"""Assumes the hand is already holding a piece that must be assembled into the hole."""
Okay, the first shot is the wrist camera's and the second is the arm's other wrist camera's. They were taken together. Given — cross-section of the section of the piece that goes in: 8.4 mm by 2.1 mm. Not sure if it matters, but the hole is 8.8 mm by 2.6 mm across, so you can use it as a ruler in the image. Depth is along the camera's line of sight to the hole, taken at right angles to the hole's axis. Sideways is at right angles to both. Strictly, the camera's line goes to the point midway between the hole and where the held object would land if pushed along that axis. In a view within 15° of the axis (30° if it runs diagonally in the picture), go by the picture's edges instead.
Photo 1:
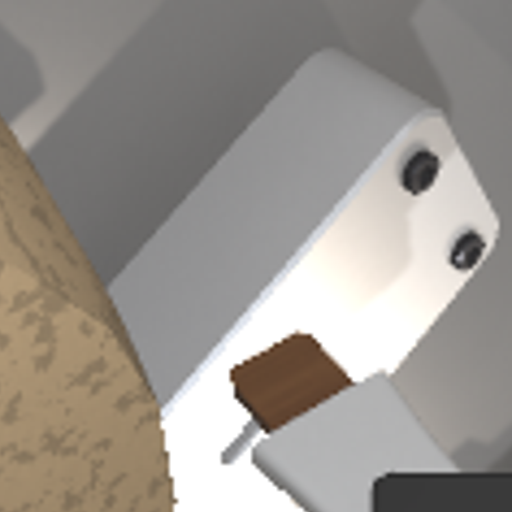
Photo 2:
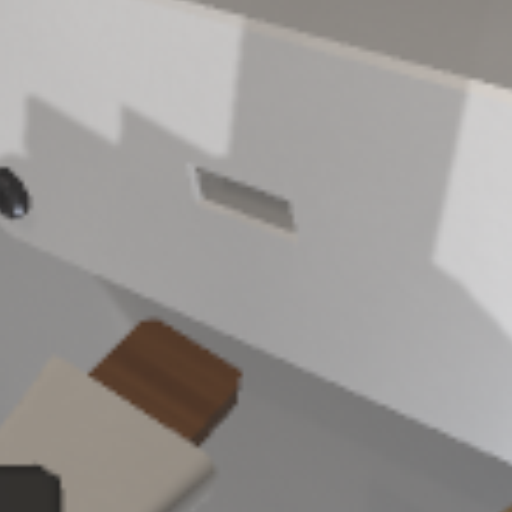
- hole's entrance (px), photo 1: (256, 425)
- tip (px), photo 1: (264, 355)
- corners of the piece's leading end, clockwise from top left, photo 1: (228, 369), (297, 330), (298, 342), (230, 381)
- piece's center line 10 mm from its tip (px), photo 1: (332, 432)
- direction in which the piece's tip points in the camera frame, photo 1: [-0.64, -0.49, 0.60]
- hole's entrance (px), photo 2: (241, 202)
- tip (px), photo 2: (197, 352)
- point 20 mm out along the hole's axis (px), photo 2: (23, 361)
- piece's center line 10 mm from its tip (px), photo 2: (114, 441)
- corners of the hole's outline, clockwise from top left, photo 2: (191, 168), (285, 204), (293, 237), (198, 200)
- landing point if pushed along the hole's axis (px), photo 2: (227, 329)
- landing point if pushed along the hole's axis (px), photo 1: (239, 337)

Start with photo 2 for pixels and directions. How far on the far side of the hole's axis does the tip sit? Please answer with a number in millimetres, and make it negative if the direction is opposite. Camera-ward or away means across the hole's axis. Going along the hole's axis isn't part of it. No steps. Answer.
11.4

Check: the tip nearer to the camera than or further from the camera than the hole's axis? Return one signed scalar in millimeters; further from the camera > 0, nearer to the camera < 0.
11.4

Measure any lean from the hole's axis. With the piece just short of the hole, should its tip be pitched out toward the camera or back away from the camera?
Out toward the camera

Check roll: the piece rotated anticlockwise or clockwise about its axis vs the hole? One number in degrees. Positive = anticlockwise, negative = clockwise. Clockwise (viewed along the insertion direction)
-21.6

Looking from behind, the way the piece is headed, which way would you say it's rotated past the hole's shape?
Clockwise.

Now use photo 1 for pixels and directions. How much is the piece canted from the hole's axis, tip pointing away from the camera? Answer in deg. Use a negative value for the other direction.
1.2

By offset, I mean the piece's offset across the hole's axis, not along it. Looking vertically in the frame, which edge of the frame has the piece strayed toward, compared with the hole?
The top edge

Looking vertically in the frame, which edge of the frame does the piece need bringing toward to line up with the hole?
The bottom edge
